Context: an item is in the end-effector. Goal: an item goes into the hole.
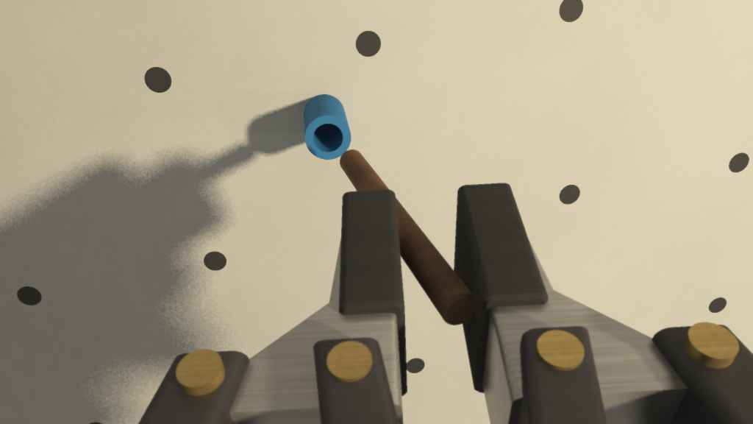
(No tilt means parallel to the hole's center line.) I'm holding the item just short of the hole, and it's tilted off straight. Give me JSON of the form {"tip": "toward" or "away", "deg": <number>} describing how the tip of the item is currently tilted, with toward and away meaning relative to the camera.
{"tip": "toward", "deg": 3}
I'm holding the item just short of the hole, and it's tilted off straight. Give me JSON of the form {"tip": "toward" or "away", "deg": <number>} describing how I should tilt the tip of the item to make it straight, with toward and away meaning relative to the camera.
{"tip": "away", "deg": 3}
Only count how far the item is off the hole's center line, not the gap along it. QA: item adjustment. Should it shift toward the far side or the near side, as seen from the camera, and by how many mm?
Near side, 1.5 mm
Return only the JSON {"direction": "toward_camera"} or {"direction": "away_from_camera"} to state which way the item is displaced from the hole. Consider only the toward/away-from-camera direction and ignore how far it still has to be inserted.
{"direction": "away_from_camera"}
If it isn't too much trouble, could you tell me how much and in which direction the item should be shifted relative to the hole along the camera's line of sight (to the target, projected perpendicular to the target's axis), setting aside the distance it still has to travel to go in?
1.5 mm toward the camera
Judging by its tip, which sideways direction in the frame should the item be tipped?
Right
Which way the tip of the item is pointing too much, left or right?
It points too much to the left.
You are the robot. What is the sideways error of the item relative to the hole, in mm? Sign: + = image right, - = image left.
+3.8 mm
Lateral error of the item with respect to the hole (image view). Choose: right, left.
Right
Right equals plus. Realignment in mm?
-3.8 mm
